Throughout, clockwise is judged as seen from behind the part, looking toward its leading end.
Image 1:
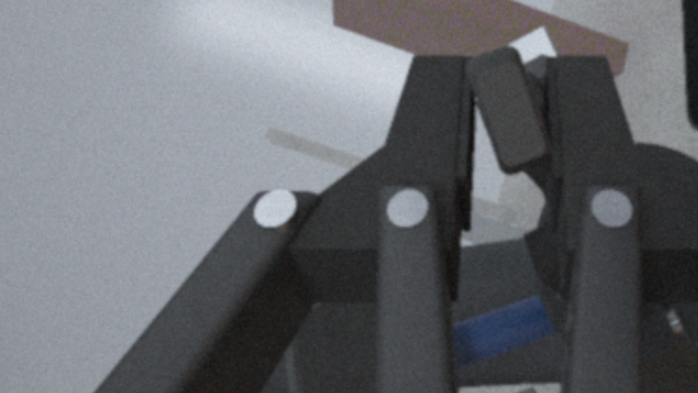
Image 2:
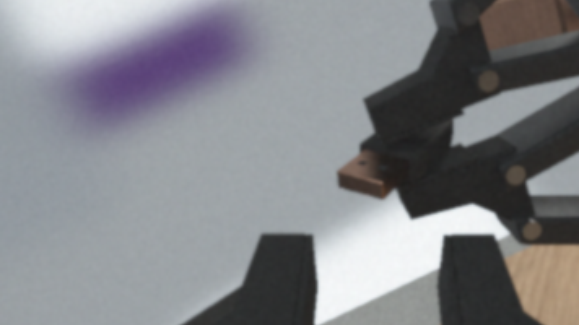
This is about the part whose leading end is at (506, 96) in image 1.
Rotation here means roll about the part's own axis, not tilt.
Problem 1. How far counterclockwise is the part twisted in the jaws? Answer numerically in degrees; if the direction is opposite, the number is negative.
+19
